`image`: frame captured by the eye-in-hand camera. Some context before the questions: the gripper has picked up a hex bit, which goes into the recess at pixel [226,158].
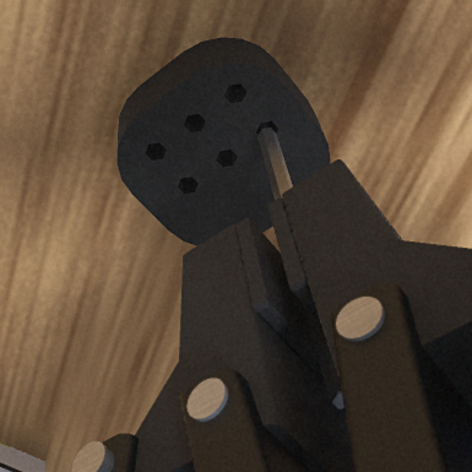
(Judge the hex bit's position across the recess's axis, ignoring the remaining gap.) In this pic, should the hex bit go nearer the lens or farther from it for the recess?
Farther
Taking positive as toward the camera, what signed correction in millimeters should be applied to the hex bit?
-3.5 mm
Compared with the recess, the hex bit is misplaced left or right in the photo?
Right
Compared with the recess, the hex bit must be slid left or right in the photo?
Left
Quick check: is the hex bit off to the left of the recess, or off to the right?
It's off to the right.
